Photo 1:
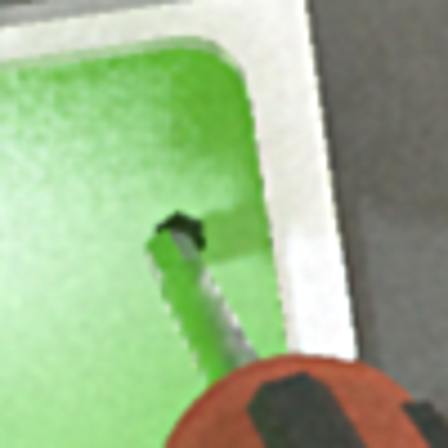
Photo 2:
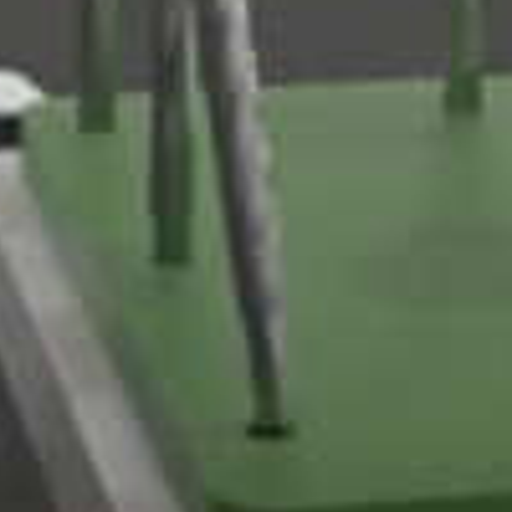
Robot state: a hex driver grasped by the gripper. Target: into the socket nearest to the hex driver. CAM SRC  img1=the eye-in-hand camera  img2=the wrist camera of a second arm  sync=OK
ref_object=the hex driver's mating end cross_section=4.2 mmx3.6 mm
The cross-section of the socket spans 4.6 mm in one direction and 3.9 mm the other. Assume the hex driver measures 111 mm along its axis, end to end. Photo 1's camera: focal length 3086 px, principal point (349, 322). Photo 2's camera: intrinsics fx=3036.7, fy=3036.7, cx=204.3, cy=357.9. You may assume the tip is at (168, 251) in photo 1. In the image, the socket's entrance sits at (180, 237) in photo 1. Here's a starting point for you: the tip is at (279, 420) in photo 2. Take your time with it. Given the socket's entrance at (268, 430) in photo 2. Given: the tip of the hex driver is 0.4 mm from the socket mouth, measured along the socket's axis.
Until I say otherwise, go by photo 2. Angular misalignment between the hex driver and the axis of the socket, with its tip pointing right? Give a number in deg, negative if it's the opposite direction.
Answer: 9.0
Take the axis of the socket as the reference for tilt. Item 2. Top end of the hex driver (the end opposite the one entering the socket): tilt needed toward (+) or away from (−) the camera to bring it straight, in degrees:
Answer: 1.9°
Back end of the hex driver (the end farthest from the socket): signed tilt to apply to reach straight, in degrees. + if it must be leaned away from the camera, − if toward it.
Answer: -1.9°
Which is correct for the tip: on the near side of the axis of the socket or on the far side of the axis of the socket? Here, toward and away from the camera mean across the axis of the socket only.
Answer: far side
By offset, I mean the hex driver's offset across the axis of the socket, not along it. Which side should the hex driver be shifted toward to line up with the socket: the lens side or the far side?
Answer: the lens side
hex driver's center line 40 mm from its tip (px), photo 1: (249, 402)
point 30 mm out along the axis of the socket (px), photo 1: (175, 326)
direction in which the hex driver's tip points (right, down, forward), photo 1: [-0.19, -0.28, 0.94]
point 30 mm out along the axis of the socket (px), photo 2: (276, 80)
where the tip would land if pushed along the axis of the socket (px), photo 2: (278, 425)
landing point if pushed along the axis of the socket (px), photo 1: (168, 250)
